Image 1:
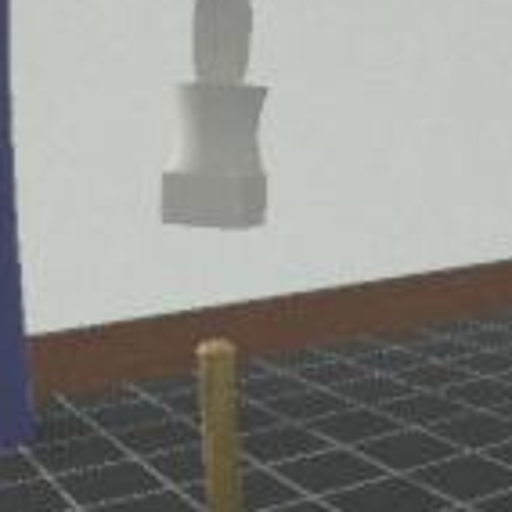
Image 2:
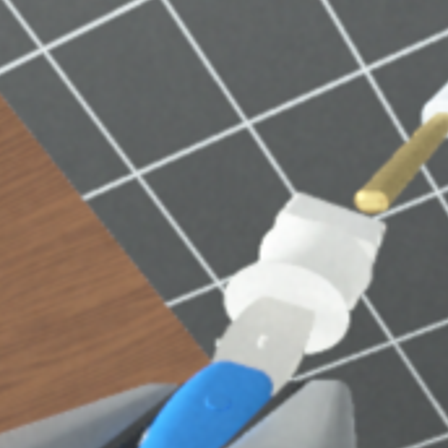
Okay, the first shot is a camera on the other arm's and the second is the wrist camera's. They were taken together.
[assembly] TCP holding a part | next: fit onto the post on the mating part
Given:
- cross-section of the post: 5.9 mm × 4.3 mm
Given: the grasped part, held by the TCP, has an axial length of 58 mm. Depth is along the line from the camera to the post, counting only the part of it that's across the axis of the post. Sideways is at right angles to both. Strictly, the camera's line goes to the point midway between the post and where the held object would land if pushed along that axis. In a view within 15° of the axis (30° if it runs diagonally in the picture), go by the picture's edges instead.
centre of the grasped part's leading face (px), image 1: (212, 223)
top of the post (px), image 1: (215, 342)
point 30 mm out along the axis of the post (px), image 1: (203, 154)
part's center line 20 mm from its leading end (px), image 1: (218, 96)
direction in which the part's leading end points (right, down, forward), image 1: [-0.04, 0.98, 0.21]
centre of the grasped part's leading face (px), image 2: (331, 240)
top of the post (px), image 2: (369, 204)
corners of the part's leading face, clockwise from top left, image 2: (296, 190), (387, 222), (364, 286), (276, 257)
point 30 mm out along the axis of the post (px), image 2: (298, 284)
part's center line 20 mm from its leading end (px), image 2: (291, 302)
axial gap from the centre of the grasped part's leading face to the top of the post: 18.9 mm
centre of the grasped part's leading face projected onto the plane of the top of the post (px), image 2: (372, 194)
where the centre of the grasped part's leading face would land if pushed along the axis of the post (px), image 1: (220, 339)
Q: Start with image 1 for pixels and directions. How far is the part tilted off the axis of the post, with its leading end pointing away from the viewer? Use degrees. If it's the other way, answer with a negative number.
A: -1
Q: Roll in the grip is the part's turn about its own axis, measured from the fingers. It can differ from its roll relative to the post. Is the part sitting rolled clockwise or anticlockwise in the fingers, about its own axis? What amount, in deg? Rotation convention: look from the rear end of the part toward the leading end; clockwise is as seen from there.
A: 27 degrees clockwise
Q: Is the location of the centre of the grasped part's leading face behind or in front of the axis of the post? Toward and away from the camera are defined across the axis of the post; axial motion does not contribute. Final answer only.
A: behind
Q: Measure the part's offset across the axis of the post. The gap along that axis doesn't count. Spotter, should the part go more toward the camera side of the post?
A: Yes
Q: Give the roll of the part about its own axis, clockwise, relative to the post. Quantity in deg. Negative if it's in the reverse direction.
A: 27
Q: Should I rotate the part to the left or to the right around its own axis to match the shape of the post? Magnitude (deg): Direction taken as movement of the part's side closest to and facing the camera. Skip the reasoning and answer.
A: 27 degrees right
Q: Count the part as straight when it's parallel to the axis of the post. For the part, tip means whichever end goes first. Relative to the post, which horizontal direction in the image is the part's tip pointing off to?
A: Left
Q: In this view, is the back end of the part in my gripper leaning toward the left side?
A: No
